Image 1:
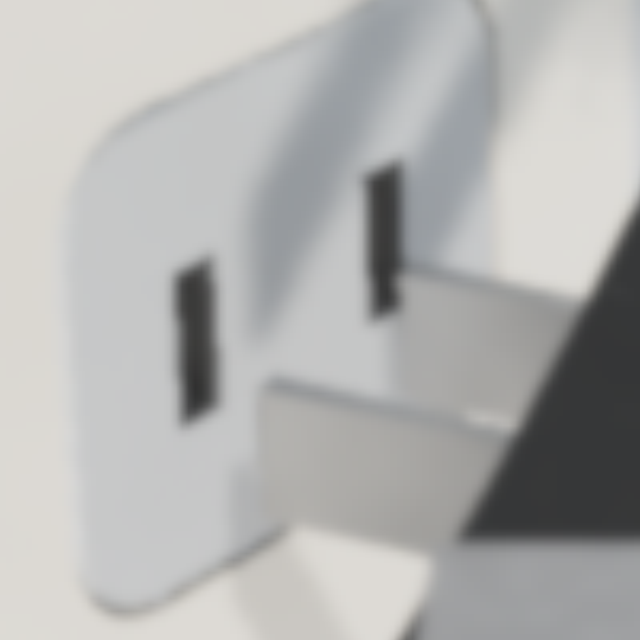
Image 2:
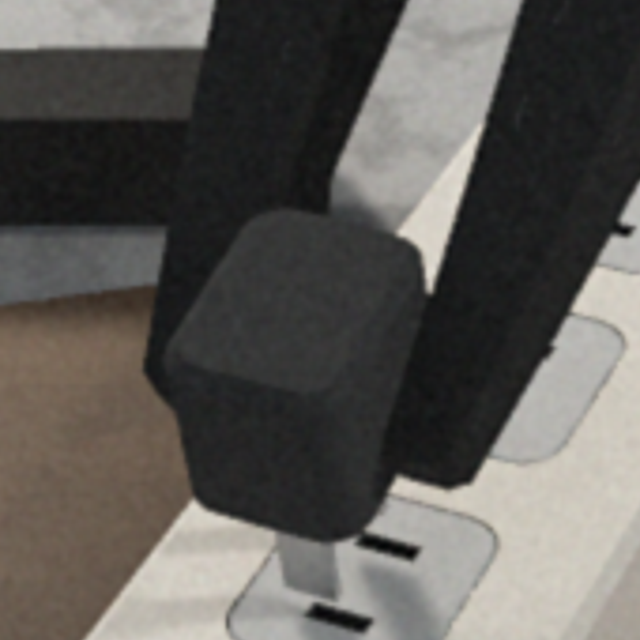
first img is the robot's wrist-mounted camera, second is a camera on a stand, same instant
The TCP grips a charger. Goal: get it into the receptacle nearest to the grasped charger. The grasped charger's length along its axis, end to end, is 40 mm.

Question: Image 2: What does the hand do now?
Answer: Tilt the charger's tail end 5° to the right and 9° away from the viewer, pivoting on its tip. Shift the charger 3 mm to the right and 2 mm toward the viewer. Then push it straight in.
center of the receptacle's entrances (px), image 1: (293, 290)
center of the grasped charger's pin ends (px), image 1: (334, 385)
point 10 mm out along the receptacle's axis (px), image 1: (470, 348)
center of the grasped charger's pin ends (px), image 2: (337, 548)
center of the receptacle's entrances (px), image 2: (364, 581)
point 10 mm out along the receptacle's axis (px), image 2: (361, 512)
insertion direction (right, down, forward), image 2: [0.01, 0.87, 0.50]
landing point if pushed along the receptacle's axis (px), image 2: (338, 568)
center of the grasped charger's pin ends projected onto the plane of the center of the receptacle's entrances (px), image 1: (283, 368)
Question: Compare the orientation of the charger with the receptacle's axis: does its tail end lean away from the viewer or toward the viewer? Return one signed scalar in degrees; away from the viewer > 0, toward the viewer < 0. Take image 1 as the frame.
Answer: 9
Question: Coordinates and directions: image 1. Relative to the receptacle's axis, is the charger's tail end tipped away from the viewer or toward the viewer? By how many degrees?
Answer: away, 9°
